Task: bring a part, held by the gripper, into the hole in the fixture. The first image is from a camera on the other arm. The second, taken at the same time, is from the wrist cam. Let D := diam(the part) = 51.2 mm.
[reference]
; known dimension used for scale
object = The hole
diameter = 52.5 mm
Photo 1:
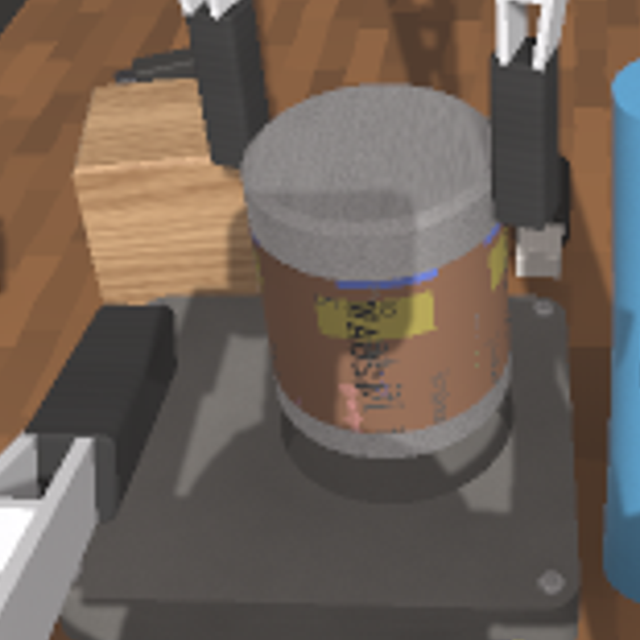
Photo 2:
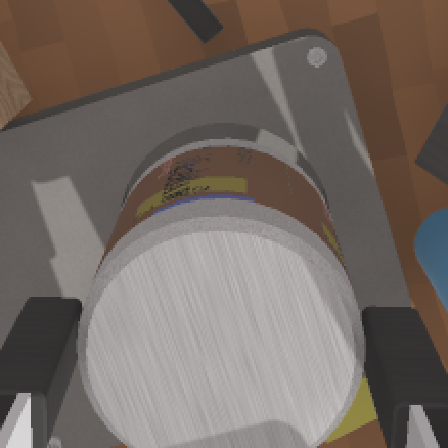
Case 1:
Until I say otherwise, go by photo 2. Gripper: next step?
It's lined up and straight, so slide it straight in.

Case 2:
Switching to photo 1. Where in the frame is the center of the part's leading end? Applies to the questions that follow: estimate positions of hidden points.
x=393, y=375

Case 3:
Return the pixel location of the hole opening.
x=396, y=411

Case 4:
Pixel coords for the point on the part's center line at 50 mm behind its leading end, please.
x=375, y=192

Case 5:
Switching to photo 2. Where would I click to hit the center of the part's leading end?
x=224, y=241

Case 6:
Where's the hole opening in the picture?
x=225, y=225

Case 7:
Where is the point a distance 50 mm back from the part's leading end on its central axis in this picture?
x=221, y=331

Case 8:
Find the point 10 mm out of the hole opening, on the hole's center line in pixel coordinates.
x=224, y=238

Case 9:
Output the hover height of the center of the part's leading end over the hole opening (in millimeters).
11.1 mm

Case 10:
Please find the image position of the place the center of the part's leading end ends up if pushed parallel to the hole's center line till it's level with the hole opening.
x=225, y=225

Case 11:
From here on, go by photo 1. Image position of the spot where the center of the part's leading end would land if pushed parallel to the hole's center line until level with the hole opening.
x=396, y=411
